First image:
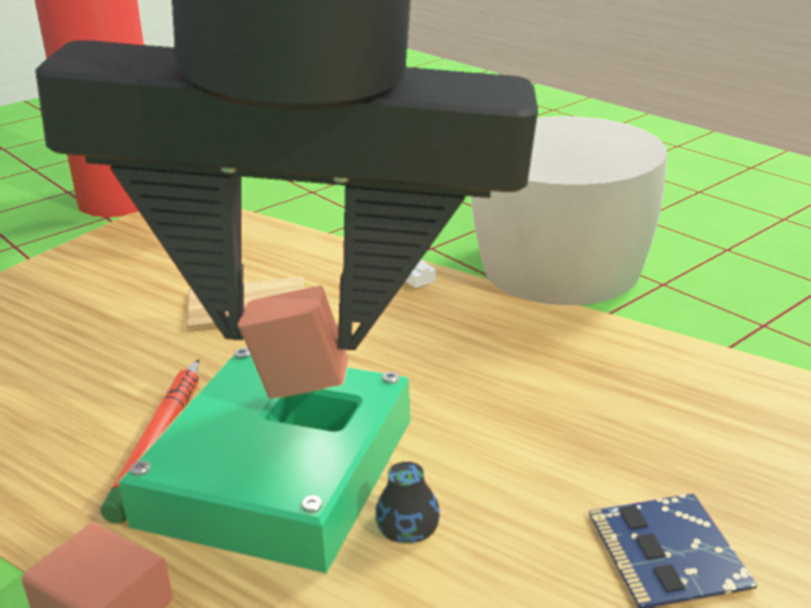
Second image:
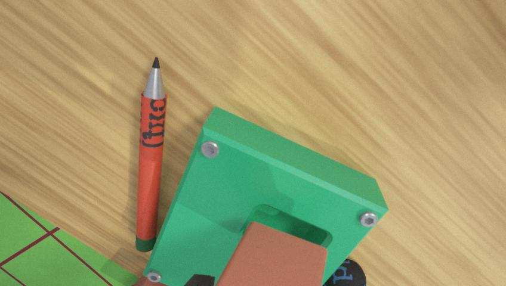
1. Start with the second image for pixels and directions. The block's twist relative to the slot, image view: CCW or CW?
CCW
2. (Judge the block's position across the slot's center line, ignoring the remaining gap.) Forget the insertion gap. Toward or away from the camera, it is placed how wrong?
Too much toward the camera
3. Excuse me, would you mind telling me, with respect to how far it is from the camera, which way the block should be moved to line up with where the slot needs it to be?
Farther from the camera
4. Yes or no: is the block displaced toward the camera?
Yes
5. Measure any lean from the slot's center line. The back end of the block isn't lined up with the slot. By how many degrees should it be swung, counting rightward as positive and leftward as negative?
+13°
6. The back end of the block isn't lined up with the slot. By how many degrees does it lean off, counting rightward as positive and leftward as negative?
-13°
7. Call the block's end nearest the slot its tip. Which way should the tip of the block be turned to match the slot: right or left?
Left
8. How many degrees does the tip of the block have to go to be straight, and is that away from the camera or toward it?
2°, toward the camera
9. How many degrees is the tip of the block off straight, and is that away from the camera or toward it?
2°, away from the camera
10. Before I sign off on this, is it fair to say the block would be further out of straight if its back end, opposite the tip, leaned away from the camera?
No
